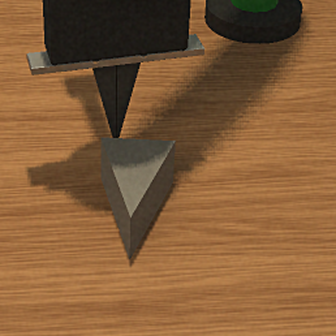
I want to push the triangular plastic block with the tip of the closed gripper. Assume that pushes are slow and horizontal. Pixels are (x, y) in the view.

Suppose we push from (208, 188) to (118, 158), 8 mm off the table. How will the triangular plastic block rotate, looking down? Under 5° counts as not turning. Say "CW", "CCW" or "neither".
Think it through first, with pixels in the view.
In the view, it goes mostly left.
The center of mass is at (135, 184). Projected to the push's height, it's at (134, 196).
The push's line passes above the center of mass.
Pushing left, above the center of mass, turns it counterclockwise.
Answer: CCW
